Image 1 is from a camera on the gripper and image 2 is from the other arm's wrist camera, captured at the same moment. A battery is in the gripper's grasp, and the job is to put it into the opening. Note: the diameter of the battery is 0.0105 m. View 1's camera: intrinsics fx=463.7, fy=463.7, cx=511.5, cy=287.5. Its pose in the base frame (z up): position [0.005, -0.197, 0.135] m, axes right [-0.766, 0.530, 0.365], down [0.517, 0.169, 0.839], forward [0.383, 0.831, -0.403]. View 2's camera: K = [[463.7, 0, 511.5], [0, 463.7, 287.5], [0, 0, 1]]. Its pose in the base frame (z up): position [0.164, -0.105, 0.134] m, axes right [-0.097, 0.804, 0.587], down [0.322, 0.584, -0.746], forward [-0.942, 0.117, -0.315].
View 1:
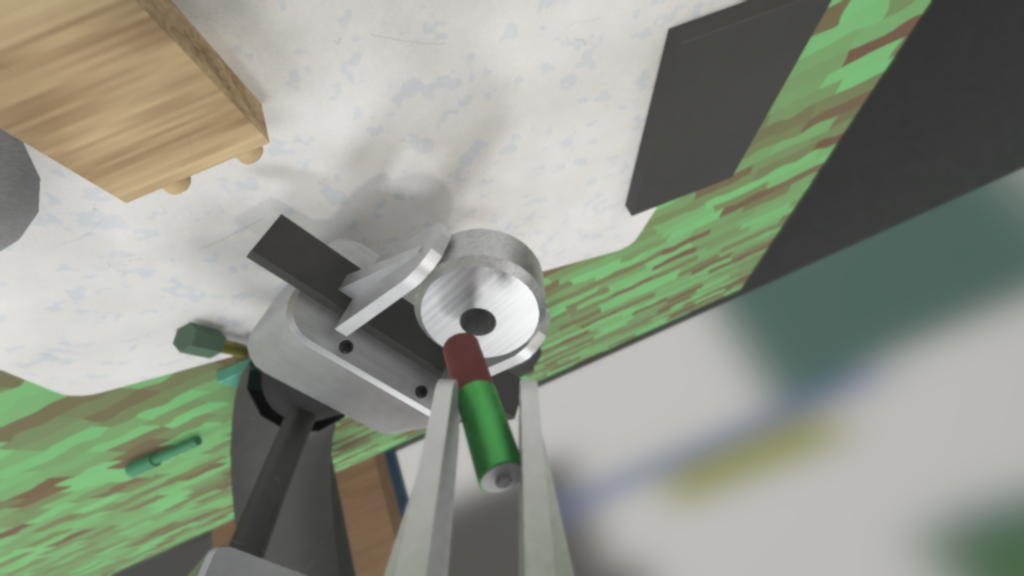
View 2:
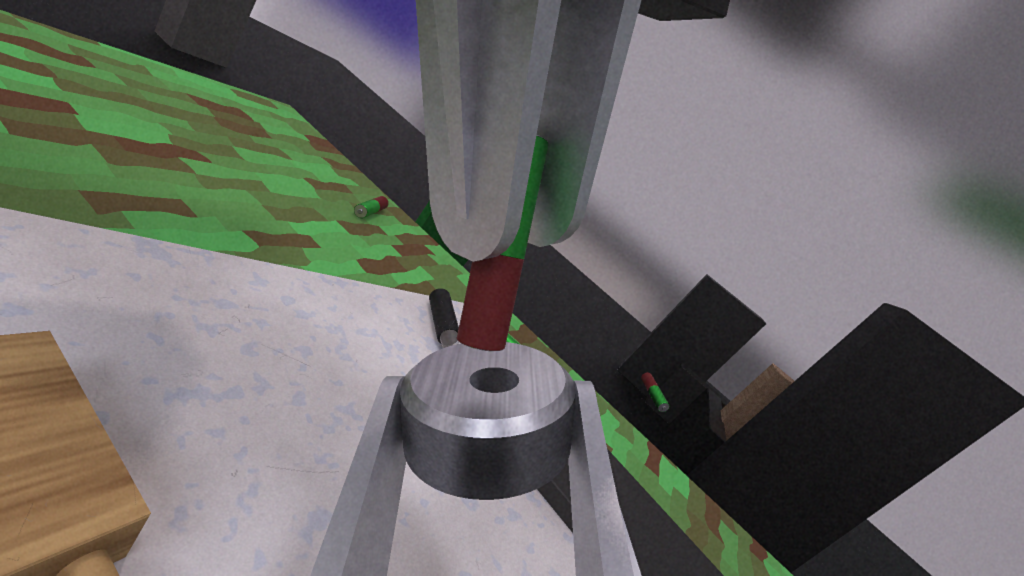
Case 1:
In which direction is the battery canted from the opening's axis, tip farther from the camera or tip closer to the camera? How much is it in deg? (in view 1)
Farther, 4.5°

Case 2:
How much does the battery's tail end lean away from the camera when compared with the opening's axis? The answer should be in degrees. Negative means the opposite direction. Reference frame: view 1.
-4.5

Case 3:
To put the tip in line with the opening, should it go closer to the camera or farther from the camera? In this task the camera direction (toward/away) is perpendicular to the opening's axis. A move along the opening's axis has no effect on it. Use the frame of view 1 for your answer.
Closer

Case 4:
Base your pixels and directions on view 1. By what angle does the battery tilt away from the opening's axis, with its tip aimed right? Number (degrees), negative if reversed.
-16.5
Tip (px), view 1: (460, 346)
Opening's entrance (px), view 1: (478, 322)
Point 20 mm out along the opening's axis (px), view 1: (473, 370)
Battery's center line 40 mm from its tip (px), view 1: (497, 462)
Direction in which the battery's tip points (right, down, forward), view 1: [-0.29, -0.54, 0.79]
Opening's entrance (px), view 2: (494, 379)
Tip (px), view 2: (480, 344)
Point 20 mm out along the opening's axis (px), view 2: (495, 296)
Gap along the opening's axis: 0.0102 m
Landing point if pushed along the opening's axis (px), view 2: (480, 386)
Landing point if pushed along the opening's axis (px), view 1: (463, 322)
